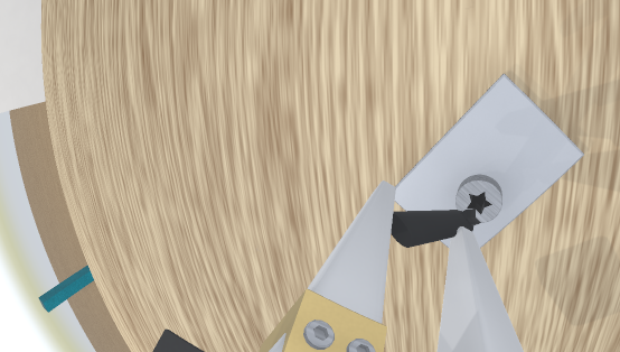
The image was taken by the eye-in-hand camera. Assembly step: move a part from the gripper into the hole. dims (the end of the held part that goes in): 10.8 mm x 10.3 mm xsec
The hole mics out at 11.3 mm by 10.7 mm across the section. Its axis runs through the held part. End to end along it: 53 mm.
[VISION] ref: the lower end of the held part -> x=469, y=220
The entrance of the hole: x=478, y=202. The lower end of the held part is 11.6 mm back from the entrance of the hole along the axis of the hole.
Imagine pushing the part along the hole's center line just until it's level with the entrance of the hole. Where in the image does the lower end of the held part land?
x=471, y=208

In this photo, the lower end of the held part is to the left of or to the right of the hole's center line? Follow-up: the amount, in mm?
2.8 mm left

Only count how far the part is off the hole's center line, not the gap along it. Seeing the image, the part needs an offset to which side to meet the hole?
The right

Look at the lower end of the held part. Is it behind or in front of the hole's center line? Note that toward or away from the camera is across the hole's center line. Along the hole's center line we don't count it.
Behind

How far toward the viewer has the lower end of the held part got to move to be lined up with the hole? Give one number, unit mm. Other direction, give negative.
3.4

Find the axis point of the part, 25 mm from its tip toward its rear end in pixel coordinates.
x=442, y=223

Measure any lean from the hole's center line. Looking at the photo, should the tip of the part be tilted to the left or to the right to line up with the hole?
To the left.

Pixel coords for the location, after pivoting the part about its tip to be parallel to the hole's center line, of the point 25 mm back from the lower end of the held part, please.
x=464, y=250

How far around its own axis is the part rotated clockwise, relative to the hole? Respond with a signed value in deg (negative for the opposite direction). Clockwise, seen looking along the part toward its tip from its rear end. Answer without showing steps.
-4

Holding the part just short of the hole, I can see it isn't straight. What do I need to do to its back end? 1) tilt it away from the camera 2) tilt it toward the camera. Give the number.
1
